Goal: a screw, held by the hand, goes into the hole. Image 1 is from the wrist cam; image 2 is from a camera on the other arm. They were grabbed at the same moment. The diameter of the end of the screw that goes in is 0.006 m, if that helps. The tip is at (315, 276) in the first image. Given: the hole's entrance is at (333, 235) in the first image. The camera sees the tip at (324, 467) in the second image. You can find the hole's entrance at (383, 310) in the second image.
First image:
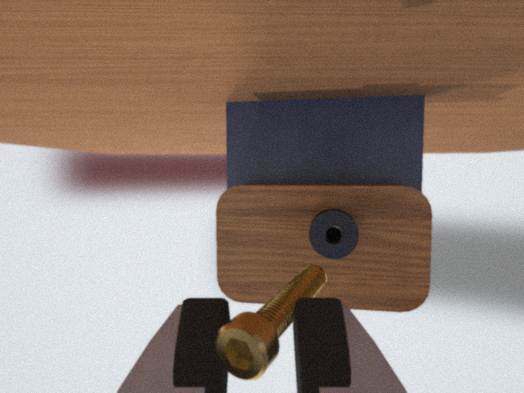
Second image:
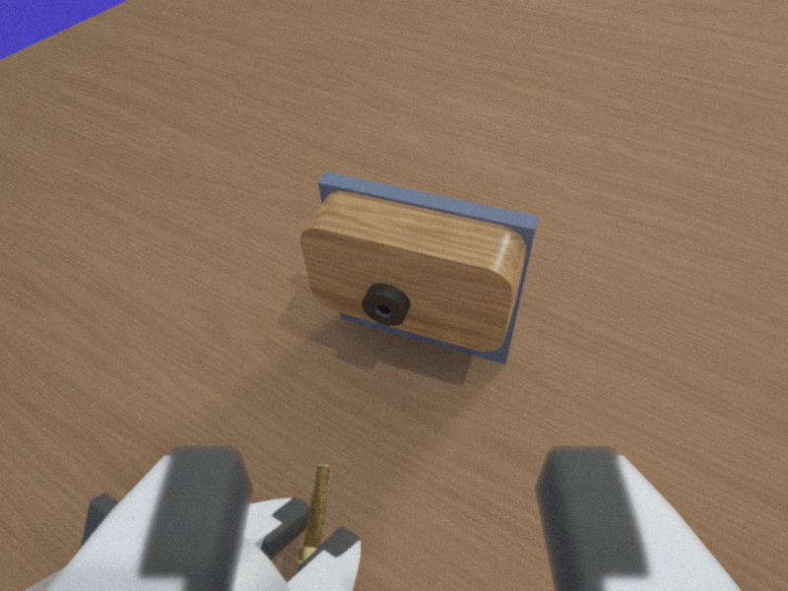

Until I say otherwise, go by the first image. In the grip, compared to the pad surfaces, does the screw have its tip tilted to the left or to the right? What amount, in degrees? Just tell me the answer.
right, 27 degrees
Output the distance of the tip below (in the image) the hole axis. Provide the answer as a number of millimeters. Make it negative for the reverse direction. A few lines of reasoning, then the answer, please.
Tip at (315, 276), hole at (333, 235)
Gap along the axis ≈ 75.4 mm
Pushed straight in, it lands at (321, 226)
Its miss has a component of 8.0 px toward the top of the picture
Scale that way ≈ 2.29 px/mm
Offset = 8.0 / 2.29 = 3.5 mm
Final answer: -3.5
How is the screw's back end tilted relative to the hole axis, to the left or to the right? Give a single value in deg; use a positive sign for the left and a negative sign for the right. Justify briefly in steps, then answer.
Tip at (315, 276)
30 mm back along its center line: (255, 336)
If it were straight, that would be at (308, 330)
The difference has a component of 54.3 px to the left
At about 6.23 px/mm, that's 54.3 / 6.23 = 8.7 mm
Its back end leans asin(8.7 / 30) = 17° that way, so its tip points to the right
Final answer: 17
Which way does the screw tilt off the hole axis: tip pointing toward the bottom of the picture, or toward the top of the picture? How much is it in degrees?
up, 4 degrees
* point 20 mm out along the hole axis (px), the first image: (334, 244)
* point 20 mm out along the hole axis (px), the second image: (366, 344)
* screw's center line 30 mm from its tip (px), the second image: (310, 550)
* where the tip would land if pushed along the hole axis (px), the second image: (394, 318)
